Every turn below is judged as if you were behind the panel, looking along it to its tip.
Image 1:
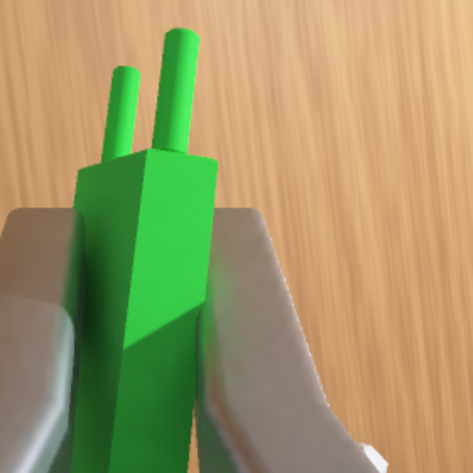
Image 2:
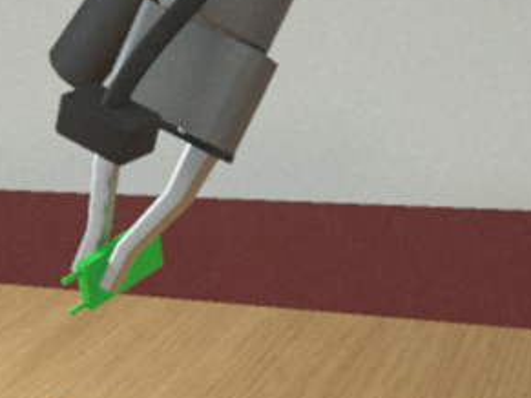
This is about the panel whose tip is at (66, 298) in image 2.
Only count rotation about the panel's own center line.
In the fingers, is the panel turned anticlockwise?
no

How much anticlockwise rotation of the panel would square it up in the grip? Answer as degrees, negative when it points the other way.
16
